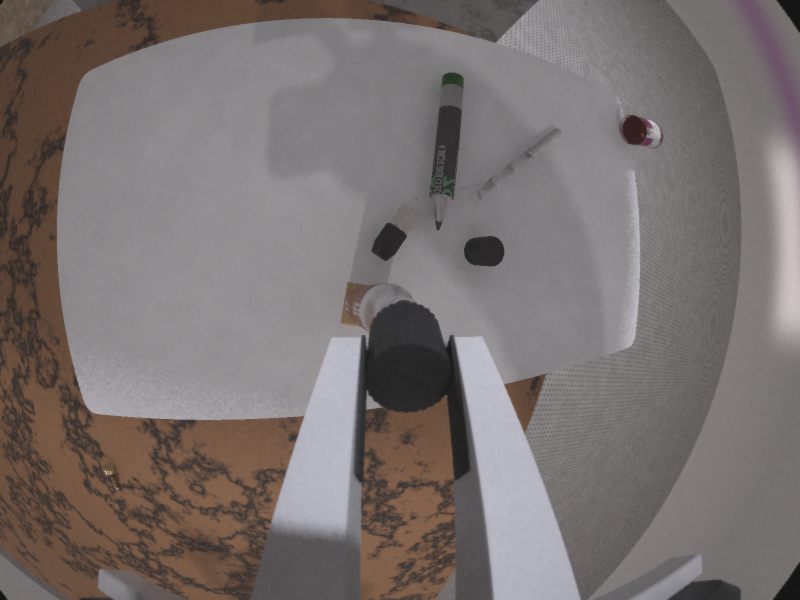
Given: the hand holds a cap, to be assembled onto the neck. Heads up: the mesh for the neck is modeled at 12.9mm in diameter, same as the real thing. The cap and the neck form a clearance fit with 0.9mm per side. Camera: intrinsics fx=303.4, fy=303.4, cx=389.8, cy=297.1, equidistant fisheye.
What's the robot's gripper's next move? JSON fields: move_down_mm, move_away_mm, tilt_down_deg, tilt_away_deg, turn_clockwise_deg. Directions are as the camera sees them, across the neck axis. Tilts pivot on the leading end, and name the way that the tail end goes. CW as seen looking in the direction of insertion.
{"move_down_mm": -4.9, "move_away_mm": 4.2, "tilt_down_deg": -26, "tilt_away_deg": 5, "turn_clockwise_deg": 0}

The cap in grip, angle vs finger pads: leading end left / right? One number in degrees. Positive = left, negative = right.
0
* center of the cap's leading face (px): (404, 333)
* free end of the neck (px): (403, 315)
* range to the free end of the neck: 10.2 cm
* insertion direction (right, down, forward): [-0.24, -0.02, 0.97]
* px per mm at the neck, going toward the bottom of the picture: 3.0
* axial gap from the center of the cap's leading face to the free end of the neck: 20 mm
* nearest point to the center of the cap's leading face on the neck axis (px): (424, 320)
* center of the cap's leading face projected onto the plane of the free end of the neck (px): (387, 325)
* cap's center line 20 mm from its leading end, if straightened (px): (432, 345)
